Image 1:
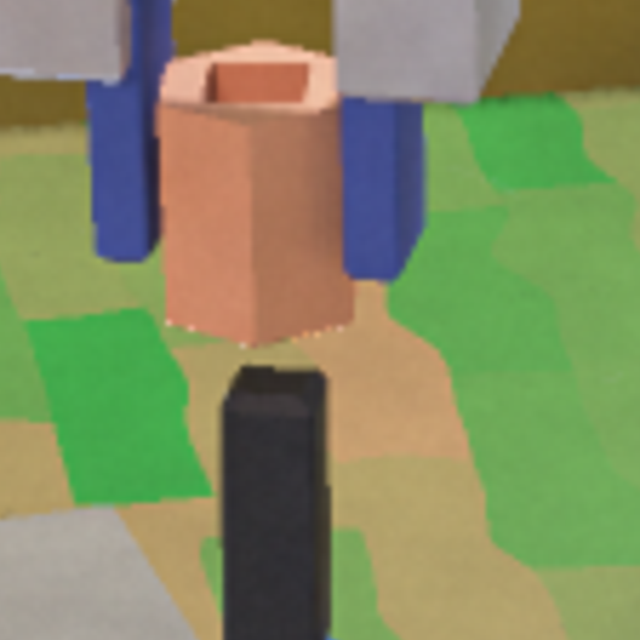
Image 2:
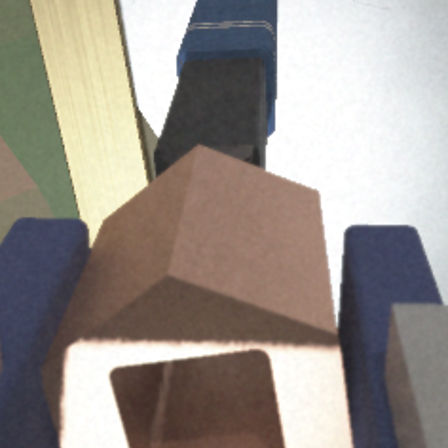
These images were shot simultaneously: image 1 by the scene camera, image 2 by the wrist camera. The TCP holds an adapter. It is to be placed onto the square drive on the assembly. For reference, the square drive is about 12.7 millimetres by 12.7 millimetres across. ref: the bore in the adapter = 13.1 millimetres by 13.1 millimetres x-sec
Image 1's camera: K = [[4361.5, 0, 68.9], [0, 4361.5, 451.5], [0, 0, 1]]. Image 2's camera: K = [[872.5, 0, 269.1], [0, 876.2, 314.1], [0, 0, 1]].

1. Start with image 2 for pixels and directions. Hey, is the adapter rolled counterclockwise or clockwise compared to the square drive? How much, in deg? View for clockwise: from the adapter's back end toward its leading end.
Counterclockwise, 6°
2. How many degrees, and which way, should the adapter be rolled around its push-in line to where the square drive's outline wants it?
6° clockwise.
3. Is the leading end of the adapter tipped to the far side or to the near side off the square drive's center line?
Far side
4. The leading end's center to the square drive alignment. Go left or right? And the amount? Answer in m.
Left, 0.0024 m
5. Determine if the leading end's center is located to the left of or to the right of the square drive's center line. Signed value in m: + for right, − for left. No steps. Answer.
0.0024
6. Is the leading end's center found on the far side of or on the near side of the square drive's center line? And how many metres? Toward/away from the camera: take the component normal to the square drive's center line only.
Far side, 0.0023 m
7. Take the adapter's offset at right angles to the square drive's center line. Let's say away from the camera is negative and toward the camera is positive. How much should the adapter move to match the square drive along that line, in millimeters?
+2.3 mm
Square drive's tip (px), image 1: (274, 380)
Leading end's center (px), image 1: (263, 302)
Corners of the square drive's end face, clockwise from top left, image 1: (241, 362), (320, 367), (307, 399), (227, 394)
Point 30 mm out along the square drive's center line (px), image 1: (272, 164)
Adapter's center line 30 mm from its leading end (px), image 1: (256, 87)
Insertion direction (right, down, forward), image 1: [0.03, 0.91, 0.42]
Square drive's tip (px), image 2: (208, 202)
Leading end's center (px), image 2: (221, 261)
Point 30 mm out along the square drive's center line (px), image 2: (186, 341)
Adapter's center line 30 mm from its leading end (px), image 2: (202, 419)
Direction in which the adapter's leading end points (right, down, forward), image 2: [0.01, -0.49, 0.87]
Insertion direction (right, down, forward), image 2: [0.01, -0.53, 0.85]
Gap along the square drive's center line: 0.0098 m
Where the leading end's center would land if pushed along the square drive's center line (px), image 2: (226, 222)
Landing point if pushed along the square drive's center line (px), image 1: (263, 371)
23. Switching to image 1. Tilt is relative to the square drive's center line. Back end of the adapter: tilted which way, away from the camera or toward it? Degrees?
Toward the camera, 3°
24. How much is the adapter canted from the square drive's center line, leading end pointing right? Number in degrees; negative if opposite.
1
